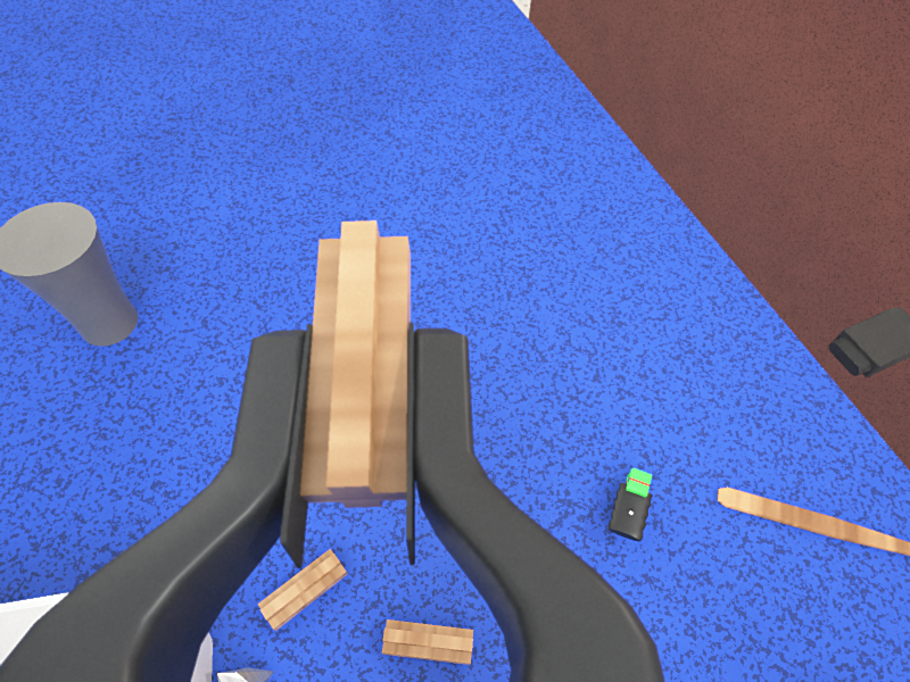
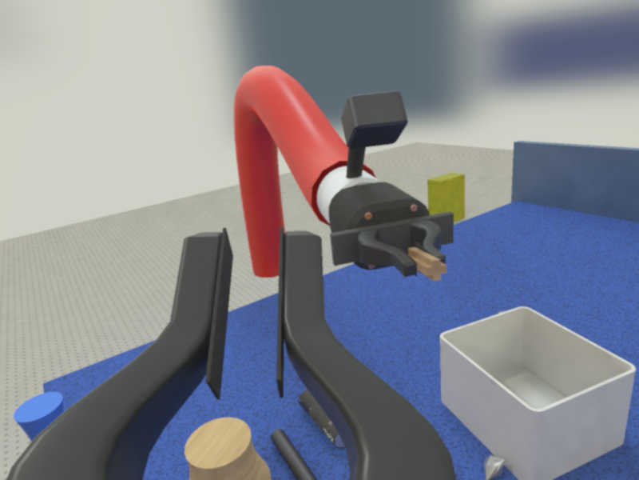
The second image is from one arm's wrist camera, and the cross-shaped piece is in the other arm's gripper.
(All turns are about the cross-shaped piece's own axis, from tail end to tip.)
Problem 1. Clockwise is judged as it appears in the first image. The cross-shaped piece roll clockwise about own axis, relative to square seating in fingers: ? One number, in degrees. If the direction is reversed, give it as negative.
-3
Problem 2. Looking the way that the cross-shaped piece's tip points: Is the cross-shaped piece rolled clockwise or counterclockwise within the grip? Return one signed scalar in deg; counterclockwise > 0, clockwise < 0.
3
